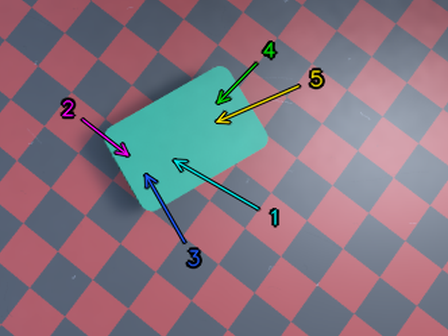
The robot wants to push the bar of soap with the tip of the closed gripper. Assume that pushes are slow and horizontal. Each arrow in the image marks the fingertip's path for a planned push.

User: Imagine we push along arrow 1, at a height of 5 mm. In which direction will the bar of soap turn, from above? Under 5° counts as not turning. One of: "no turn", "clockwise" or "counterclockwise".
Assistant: clockwise
